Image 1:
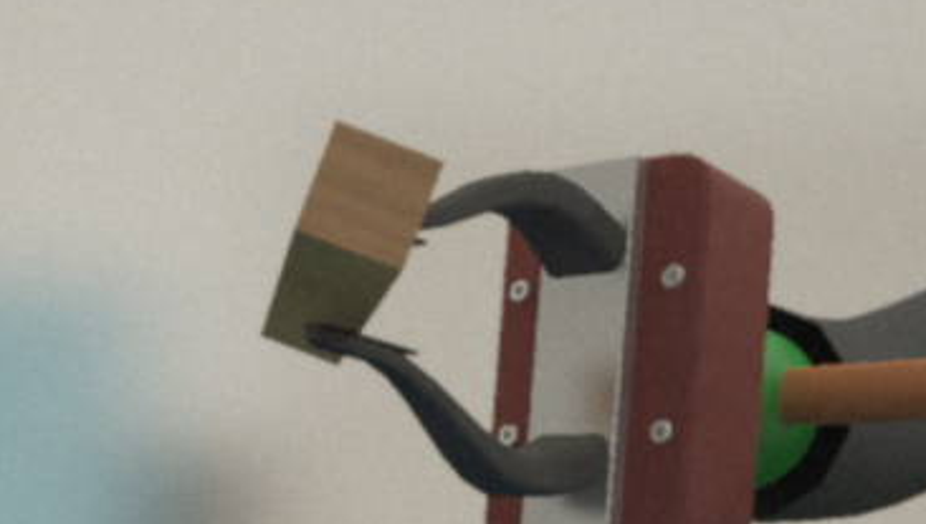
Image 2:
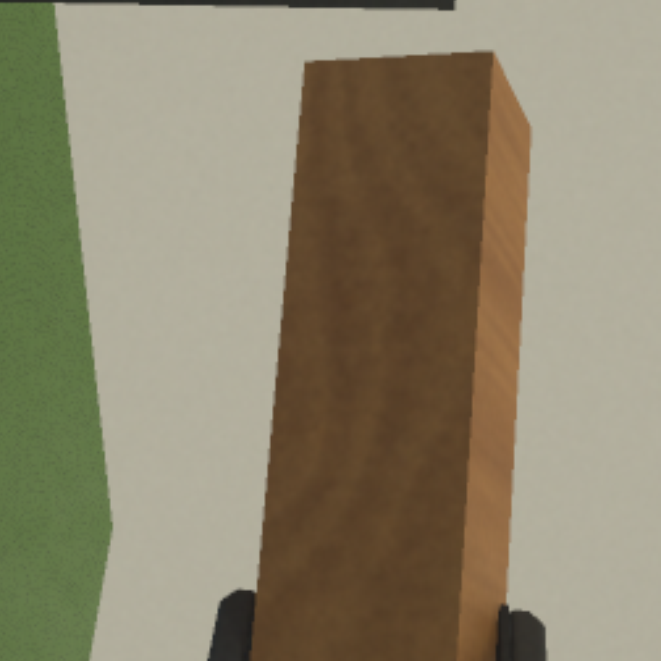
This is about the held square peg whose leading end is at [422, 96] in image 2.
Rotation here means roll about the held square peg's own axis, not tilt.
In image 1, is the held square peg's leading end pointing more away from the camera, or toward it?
toward
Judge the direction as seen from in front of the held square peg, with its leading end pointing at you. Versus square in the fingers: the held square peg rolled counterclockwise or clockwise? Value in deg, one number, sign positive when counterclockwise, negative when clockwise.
-16.4
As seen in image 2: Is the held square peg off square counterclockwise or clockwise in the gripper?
counterclockwise
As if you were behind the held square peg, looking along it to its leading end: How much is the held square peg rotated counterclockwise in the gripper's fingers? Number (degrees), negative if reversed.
16.4
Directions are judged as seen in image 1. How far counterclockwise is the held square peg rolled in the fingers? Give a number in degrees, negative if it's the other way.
-16.4
